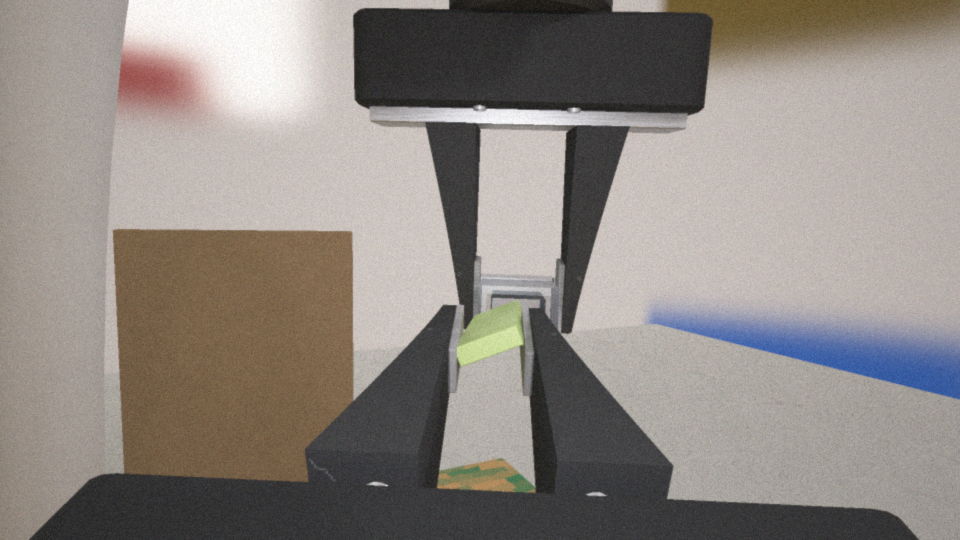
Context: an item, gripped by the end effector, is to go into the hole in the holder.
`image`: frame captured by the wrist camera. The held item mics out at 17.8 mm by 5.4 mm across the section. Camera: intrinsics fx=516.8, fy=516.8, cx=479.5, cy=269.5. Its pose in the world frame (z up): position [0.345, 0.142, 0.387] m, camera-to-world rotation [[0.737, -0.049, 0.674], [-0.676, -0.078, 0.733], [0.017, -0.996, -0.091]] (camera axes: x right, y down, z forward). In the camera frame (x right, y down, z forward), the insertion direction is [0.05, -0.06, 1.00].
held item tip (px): (498, 313)
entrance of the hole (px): (518, 310)
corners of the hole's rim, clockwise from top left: (490, 298), (546, 300), (545, 323), (490, 321)
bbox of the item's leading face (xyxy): [474, 299, 523, 328]
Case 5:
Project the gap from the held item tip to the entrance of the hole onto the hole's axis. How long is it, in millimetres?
Unclear when looking along the axis: roughly 0 to 11 mm. A look from the side would settle it.
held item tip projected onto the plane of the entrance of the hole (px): (498, 312)
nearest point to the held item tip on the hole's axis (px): (518, 312)
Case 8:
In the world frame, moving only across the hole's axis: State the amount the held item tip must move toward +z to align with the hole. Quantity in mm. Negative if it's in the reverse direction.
0.8
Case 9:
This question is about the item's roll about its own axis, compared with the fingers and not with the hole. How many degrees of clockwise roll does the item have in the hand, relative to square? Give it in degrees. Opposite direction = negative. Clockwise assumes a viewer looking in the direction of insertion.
-22.8
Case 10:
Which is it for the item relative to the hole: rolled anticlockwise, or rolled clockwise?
anticlockwise
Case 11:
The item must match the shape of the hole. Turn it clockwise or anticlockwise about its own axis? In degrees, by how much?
clockwise, 22.8 degrees
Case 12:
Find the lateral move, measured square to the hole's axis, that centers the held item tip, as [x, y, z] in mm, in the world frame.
[5.2, -5.2, 0.8]
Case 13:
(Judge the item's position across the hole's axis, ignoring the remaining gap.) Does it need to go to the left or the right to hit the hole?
right
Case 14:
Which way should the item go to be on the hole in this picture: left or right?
right
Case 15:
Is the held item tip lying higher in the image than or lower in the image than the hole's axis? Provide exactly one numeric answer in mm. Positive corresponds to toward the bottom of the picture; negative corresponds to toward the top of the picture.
0.7
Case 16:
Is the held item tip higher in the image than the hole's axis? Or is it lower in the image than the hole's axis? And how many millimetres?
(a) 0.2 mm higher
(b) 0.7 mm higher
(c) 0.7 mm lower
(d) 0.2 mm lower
c
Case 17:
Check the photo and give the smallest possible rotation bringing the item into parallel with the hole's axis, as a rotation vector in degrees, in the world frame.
[0, 0, 2]
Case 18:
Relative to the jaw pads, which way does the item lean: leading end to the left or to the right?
right
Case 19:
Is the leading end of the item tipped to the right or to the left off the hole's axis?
right
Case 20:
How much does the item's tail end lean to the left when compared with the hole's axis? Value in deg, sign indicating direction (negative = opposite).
2.1
